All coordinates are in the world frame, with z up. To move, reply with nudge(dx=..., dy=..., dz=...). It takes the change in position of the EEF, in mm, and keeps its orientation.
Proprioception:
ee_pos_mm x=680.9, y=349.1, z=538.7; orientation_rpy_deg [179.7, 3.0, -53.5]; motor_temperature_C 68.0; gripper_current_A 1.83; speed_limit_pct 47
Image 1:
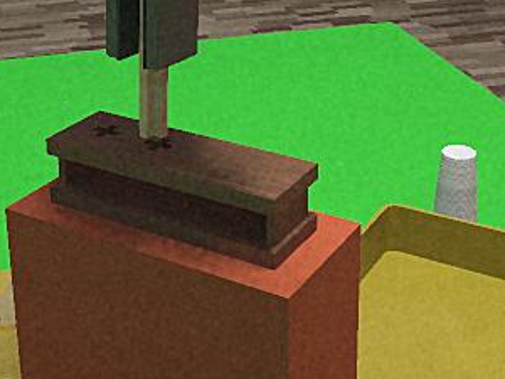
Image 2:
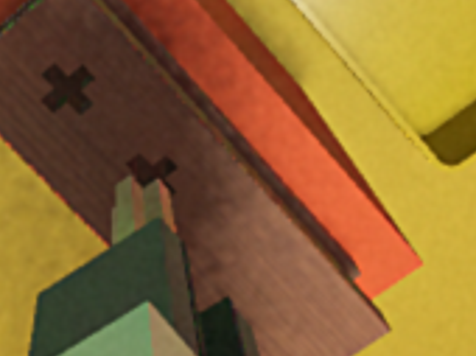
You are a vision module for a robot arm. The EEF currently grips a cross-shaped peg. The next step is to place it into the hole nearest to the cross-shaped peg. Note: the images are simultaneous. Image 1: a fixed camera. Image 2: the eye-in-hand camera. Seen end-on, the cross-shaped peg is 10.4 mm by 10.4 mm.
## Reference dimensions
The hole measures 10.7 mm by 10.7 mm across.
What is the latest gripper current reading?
1.83 A

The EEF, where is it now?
x=680.9, y=349.1, z=538.7
